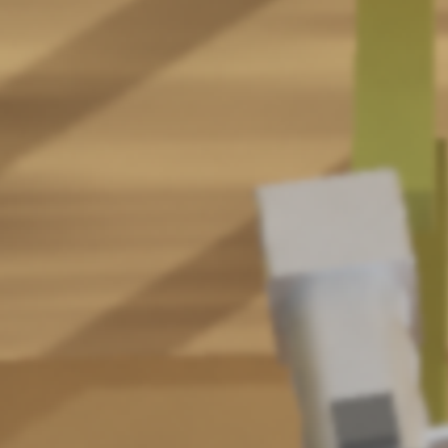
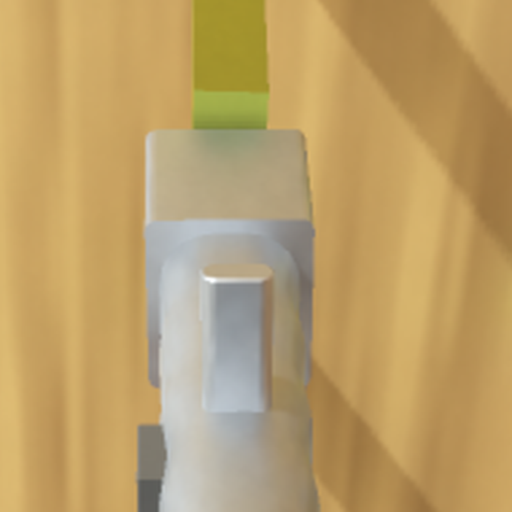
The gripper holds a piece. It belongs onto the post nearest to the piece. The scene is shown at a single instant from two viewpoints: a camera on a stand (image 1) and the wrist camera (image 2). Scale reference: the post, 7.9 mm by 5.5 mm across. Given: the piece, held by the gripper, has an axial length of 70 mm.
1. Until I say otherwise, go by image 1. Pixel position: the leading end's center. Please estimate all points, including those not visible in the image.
[330, 220]
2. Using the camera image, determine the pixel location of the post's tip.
[393, 212]
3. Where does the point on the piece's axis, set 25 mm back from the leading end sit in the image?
[359, 396]
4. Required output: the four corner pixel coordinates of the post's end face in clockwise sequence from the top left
[351, 192], [432, 190], [434, 232], [354, 234]
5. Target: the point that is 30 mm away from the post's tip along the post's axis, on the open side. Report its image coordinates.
[389, 426]
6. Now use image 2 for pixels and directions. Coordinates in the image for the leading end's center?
[225, 210]
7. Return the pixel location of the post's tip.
[229, 135]
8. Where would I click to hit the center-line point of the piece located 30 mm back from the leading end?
[235, 446]
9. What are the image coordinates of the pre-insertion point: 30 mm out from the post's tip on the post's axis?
[235, 412]
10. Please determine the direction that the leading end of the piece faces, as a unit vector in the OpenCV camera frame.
[-0.05, -0.60, 0.80]
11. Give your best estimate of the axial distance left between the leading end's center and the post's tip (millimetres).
1 mm
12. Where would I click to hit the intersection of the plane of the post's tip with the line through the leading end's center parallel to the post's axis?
[225, 201]
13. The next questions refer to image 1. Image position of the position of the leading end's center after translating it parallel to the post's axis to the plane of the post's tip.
[330, 213]
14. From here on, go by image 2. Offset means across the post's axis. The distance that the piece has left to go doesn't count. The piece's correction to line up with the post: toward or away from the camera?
Toward
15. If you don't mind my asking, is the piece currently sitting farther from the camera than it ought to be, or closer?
farther
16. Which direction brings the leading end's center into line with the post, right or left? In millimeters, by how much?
0 mm
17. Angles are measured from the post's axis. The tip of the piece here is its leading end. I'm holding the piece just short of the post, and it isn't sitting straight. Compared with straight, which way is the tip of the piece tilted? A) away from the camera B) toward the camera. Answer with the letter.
A
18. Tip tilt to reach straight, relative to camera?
7° toward the camera.
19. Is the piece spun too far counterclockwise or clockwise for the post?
Counterclockwise
